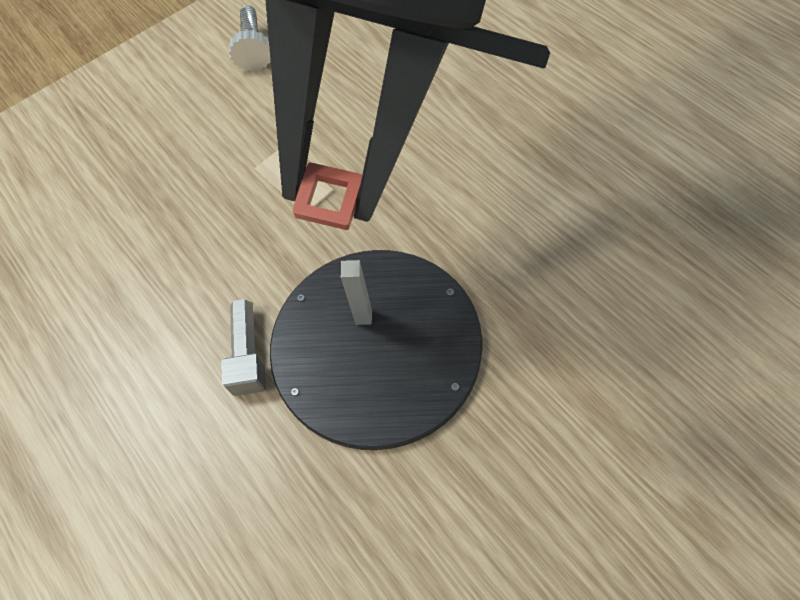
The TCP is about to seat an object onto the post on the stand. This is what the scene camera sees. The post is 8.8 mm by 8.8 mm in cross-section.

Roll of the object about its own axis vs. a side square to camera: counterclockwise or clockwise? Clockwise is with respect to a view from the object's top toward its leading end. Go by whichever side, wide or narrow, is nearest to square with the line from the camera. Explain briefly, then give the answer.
Across its leading end, its midline runs from (302, 192) to (356, 205)
Square to the camera, that would run from (301, 205) to (356, 192)
So it's rolled about 29° clockwise
Final answer: Clockwise
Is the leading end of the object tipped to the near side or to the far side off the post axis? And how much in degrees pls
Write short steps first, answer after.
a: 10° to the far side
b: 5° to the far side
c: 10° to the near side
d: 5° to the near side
If it were straight, the object would be seen about 37° from end-on
It's seen about 27° from end-on
Its top leans 37 - 27 = 10° to the near side, so its leading end points to the far side
Final answer: a
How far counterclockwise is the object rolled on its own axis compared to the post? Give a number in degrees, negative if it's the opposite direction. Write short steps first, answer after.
Across its leading end, its midline runs from (302, 192) to (356, 205)
Matched to the post, that would run from (300, 199) to (357, 198)
So it's rolled about 16° clockwise
Final answer: -16
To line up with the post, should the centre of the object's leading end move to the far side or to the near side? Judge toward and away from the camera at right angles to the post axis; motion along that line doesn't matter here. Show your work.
Leading end at (329, 199), post at (350, 268)
Gap along the axis ≈ 45.2 mm
Pushed straight on, it lands at (344, 254)
Its miss has a component of 15.1 px to the far side
Scale that way ≈ 1.81 px/mm
Offset = 15.1 / 1.81 = 8.3 mm
Final answer: Near side
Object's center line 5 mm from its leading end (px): (327, 193)
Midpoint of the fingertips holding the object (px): (326, 209)
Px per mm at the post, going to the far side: 1.8
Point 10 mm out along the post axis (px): (347, 258)
